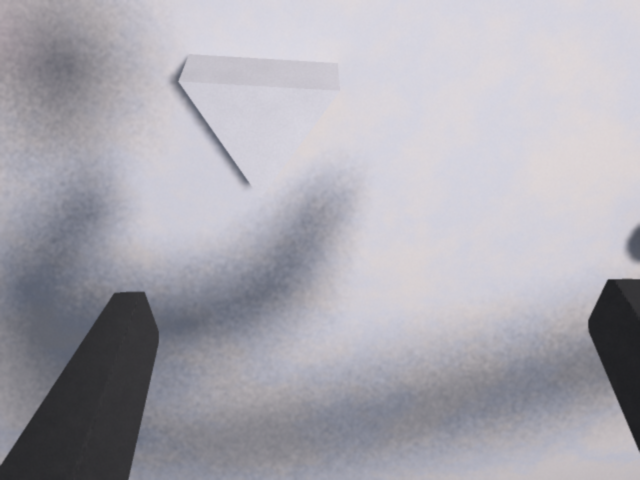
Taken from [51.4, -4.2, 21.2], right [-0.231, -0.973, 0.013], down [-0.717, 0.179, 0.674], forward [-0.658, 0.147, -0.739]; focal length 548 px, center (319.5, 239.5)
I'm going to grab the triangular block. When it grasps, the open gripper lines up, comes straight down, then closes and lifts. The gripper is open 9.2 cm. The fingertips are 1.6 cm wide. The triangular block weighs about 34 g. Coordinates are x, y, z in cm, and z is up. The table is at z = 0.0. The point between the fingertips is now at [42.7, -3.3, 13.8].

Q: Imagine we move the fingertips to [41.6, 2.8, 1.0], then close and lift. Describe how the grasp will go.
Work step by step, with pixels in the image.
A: Open fingertips: [90, 113] and [315, 107]
Their height above the table: 1.0 cm
Way in: a finger hits the triangular block at [325, 109].
Answer: A finger hits the triangular block on the way in.
